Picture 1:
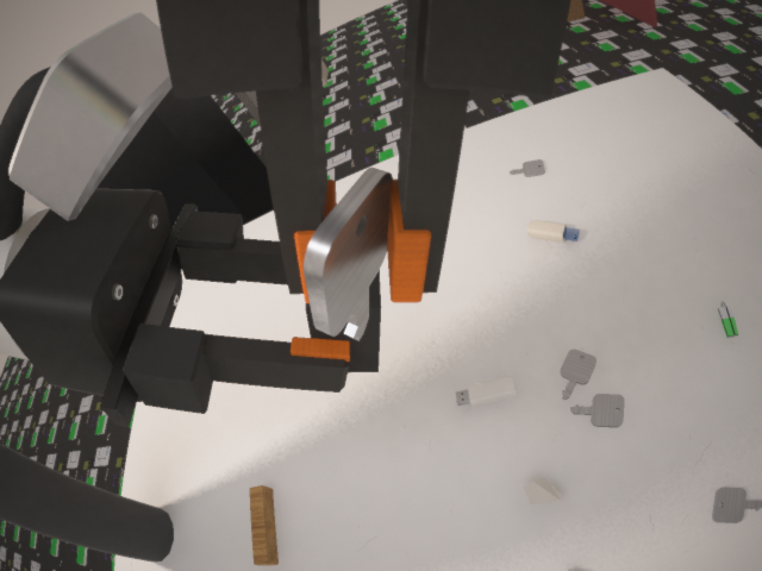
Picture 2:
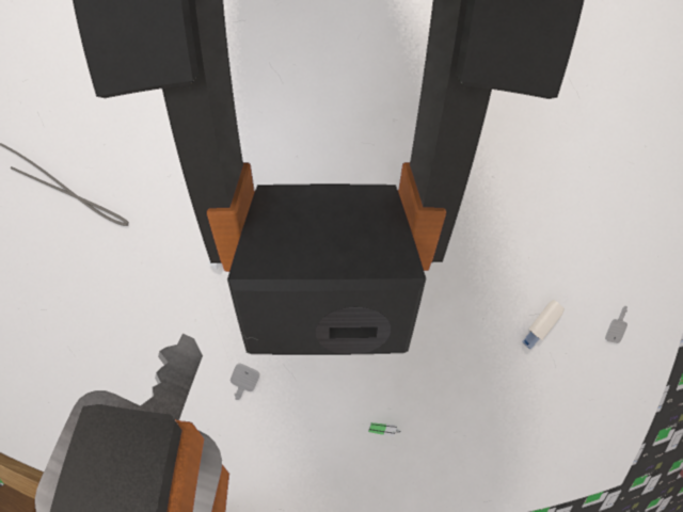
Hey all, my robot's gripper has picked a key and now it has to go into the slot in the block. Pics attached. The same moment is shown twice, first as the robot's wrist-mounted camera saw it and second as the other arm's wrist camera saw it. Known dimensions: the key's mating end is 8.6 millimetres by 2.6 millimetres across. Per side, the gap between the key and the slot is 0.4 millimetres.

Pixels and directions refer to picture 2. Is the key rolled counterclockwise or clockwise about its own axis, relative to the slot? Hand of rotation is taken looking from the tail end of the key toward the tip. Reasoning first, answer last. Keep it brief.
Across its tip, its midline runs from x=181, y=336 to x=193, y=341
Matched to the slot, that would run from x=181, y=338 to x=192, y=339
So it's rolled about 27° clockwise
Answer: Clockwise
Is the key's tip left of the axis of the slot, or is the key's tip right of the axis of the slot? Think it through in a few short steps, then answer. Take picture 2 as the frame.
Tip at x=187, y=338, slot at x=353, y=332
Gap along the axis ≈ 0.7 mm
Pushed straight in, it lands at x=188, y=336
Its miss has a component of 165.6 px left
Scale that way ≈ 5.09 px/mm
Offset = 165.6 / 5.09 = 32.5 mm
Answer: Left
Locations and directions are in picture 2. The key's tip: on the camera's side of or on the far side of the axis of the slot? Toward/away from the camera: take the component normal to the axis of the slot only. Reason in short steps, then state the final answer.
Picture 2: tip at x=187, y=338, slot at x=353, y=332
Picture 1: tip at x=356, y=335, slot at x=351, y=249
Let g be the gap along the axis, d the offset away from picture 2's camera, and s the offset to the right in picture 2
s ≈ -32.6 mm
In picture 2 it looks -0.2 mm out along the axis: 0.77 g + 0.6 d + 0.19 s = -0.2
In picture 1 it looks 0.7 mm across the axis (right is positive): 0.97 d + 0.24 s = 0.7
Solving: g = 0.9 mm, d = 8.8 mm
Answer: Far side
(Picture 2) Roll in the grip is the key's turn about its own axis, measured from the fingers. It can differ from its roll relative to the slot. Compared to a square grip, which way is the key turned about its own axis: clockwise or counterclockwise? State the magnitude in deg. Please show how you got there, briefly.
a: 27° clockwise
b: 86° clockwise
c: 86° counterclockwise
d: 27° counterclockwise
Across its tip, its midline runs from x=181, y=336 to x=193, y=341
Square in the fingers, that would run from x=181, y=338 to x=192, y=339
So it's rolled about 27° clockwise
Answer: a
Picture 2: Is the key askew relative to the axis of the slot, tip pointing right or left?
Right
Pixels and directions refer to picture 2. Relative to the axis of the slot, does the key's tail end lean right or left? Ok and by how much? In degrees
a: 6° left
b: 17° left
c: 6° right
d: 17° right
a
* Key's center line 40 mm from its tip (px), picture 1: x=352, y=224
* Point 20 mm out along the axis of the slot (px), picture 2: x=359, y=427
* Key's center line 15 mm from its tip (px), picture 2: x=161, y=400
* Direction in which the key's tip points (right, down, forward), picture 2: [0.08, -0.63, 0.77]
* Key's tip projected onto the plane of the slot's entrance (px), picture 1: x=356, y=336
